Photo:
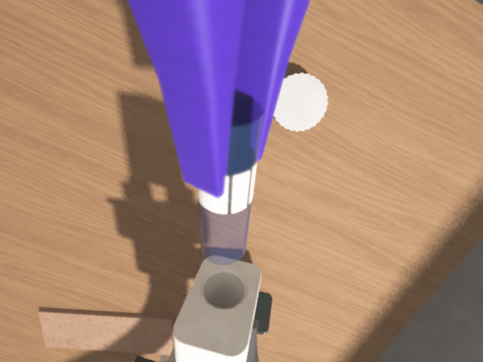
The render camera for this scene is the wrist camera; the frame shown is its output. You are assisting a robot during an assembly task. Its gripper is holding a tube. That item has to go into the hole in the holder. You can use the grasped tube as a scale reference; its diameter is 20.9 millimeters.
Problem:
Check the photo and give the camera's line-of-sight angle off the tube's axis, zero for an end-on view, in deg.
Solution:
34

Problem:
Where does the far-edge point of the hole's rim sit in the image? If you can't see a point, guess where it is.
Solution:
(225, 270)

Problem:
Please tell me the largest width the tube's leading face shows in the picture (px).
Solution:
40

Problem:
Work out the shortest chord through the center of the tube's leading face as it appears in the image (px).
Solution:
34

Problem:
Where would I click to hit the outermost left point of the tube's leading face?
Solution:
(203, 245)

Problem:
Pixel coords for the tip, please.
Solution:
(223, 246)

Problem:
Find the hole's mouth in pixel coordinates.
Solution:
(224, 287)

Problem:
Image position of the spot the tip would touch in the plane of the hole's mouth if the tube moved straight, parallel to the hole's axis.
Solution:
(220, 285)

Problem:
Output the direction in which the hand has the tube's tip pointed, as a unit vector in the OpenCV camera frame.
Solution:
[-0.06, 0.75, 0.66]

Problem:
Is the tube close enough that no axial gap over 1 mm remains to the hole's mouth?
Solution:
no

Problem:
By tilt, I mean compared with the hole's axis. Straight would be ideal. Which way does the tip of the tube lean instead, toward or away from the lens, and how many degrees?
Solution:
Away from the lens, 11°

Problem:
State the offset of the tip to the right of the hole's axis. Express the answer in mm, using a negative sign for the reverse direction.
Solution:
-1.8

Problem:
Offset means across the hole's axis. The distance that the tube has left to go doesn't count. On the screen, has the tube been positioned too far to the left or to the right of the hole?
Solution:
It has been positioned too far to the left.

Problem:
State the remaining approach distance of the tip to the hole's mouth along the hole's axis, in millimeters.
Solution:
27.3 mm
